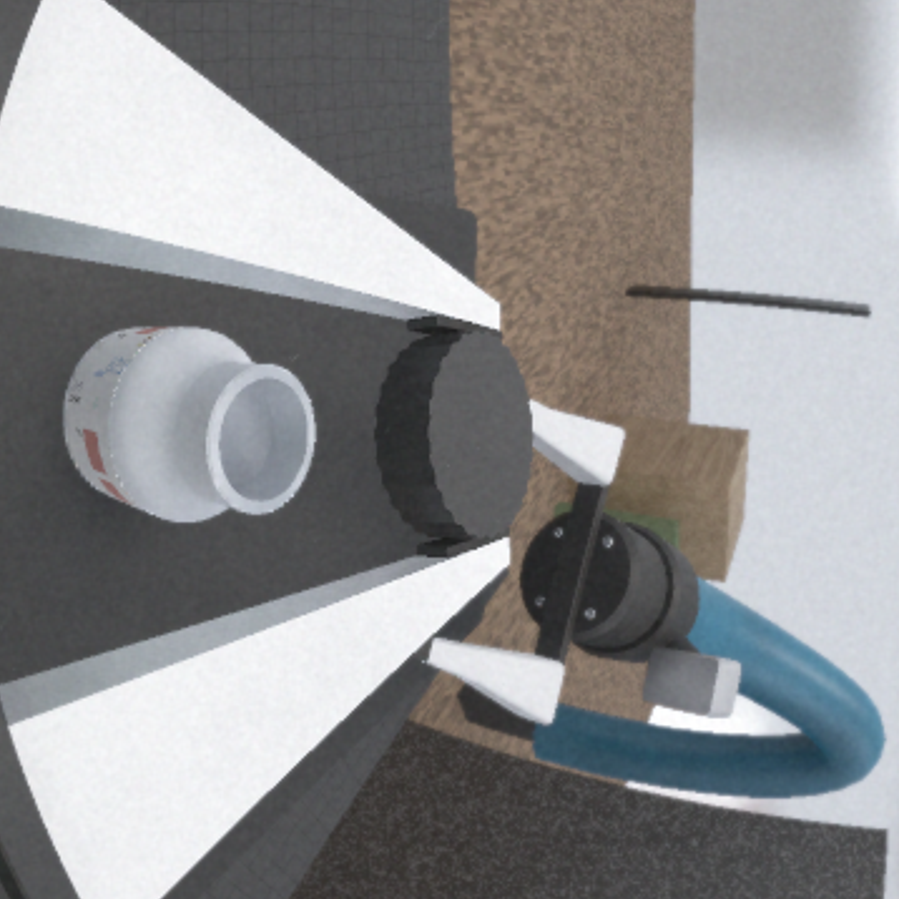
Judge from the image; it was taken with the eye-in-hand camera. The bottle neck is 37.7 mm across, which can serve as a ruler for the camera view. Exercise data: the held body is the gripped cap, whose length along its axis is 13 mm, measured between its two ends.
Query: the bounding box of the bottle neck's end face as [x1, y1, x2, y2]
[210, 367, 314, 511]

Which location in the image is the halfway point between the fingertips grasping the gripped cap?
[489, 434]

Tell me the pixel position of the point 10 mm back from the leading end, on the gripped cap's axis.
[476, 434]

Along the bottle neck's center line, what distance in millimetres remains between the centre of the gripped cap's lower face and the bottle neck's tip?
51 mm

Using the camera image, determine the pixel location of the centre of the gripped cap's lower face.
[437, 436]

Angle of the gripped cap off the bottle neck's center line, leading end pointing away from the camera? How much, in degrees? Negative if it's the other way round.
+1

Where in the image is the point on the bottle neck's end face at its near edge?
[211, 432]

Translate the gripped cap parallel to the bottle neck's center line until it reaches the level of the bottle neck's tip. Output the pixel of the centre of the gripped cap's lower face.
[286, 415]

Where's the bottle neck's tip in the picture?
[266, 440]

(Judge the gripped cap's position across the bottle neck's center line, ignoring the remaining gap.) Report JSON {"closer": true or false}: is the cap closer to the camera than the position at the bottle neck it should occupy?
{"closer": false}

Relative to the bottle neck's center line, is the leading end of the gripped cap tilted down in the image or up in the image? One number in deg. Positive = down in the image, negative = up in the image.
+9

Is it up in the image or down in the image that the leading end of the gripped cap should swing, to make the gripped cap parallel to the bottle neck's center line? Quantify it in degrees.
9 degrees up
